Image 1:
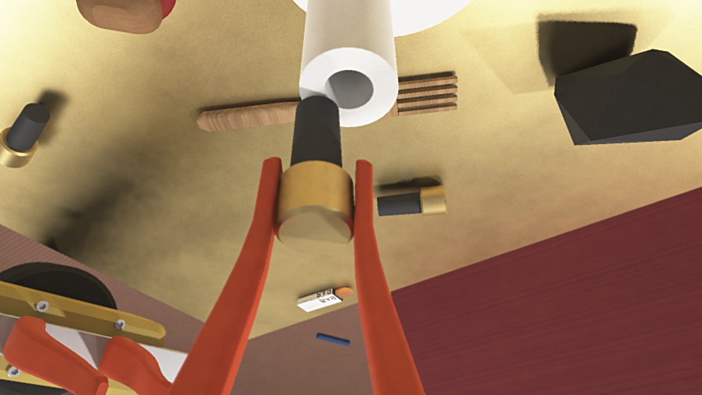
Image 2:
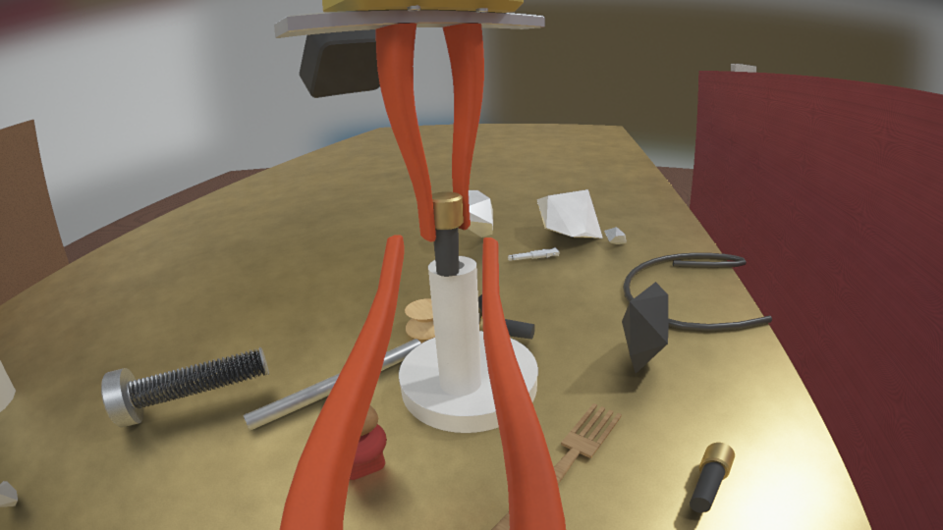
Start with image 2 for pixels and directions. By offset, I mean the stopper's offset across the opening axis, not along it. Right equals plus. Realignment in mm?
2 mm

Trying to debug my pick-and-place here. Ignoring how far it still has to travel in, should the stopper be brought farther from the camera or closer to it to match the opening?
Farther

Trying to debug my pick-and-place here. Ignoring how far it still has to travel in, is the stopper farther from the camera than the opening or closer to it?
Closer
